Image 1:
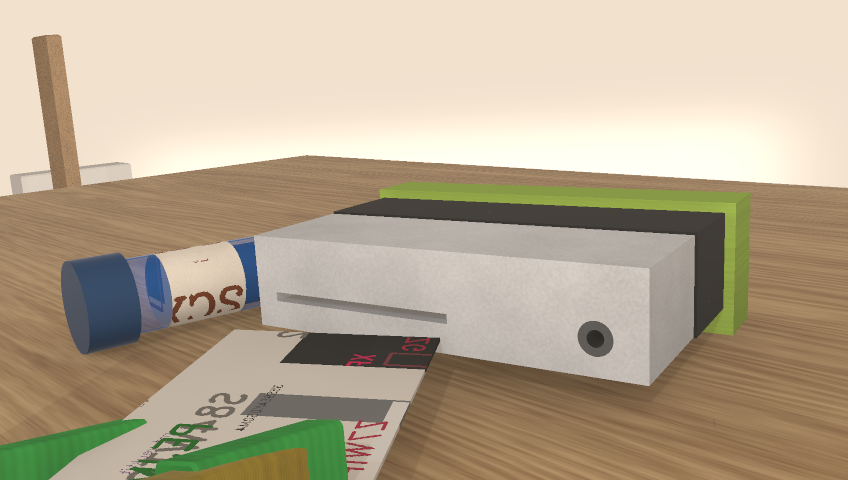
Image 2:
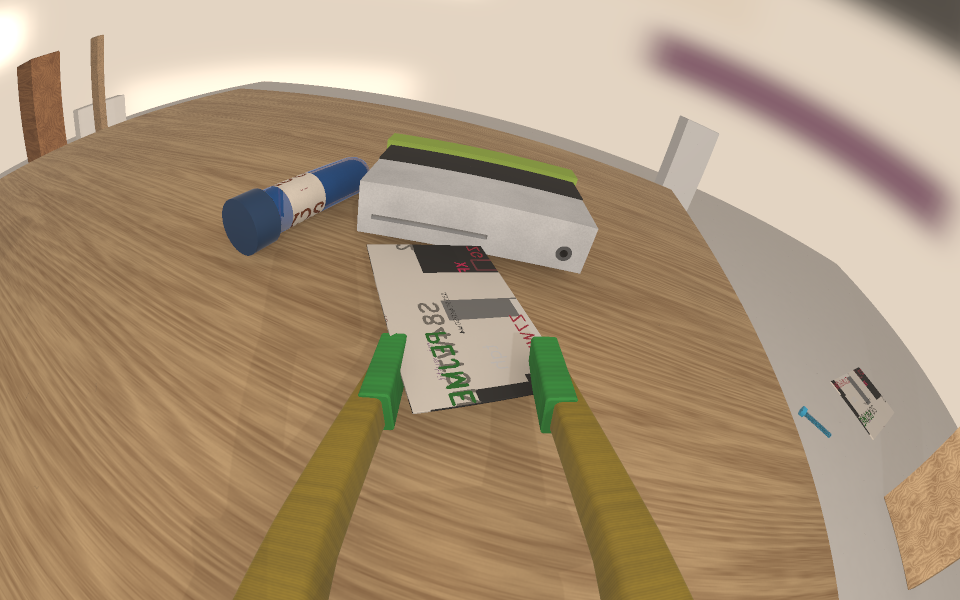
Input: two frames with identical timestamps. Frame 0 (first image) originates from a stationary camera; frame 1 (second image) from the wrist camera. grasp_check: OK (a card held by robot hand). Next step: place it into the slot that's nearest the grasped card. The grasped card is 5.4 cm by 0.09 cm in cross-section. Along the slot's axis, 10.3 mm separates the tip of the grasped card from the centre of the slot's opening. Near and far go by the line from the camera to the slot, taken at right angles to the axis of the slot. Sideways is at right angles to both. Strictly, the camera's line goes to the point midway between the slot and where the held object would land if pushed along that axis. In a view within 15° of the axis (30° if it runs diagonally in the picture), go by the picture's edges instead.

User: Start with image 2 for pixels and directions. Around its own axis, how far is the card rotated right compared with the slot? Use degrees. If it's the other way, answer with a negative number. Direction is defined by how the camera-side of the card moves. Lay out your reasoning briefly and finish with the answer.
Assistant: Across its tip, its midline runs from [369, 245] to [477, 246]
Matched to the slot, that would run from [369, 246] to [478, 244]
So it's rolled about 2° right
=> 2
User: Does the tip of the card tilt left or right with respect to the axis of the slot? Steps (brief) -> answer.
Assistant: Tip at [426, 245]
50 mm back along its center line: [461, 319]
If it were straight, that would be at [407, 316]
The difference has a component of 54.3 px right
At about 2.87 px/mm, that's 54.3 / 2.87 = 18.9 mm
Its back end leans asin(18.9 / 50) = 22° that way, so its tip points left
=> left
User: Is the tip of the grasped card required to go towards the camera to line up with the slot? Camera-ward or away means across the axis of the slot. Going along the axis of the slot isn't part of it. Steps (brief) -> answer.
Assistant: Image 2: tip at [426, 245], slot at [428, 226]
Image 1: tip at [335, 334], slot at [356, 307]
Let g be the gap along the axis, d the offset away from image 2's camera, and s the offset to the right in image 2
s ≈ 1.3 mm
In image 2 it looks 8.6 mm out along the axis: 0.46 g + 0.89 d - 0.01 s = 8.6
In image 1 it looks 7.6 mm out along the axis: 0.65 g + 0.39 d - 0.65 s = 7.6
Solving: g = 10.4 mm, d = 4.3 mm
=> yes
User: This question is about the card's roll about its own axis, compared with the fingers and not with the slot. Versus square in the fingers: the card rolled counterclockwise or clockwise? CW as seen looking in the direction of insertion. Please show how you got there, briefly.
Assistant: Across its tip, its midline runs from [369, 245] to [477, 246]
Square in the fingers, that would run from [370, 256] to [479, 235]
So it's rolled about 13° clockwise
=> clockwise
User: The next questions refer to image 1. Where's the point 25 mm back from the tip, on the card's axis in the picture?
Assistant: [304, 370]
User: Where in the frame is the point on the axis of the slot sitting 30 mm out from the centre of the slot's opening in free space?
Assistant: [279, 340]
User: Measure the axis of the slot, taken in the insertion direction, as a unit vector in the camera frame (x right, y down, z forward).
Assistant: [0.53, -0.20, 0.82]
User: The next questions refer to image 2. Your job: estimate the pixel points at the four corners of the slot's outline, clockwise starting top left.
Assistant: [371, 213], [487, 235], [486, 239], [370, 218]
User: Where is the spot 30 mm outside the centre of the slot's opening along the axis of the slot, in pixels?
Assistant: [419, 259]
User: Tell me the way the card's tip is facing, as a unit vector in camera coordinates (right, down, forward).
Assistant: [-0.36, -0.63, 0.69]
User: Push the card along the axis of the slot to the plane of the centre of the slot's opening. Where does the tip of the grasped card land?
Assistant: [429, 234]
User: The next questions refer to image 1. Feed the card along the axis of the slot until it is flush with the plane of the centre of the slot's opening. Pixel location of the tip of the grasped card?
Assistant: [359, 323]
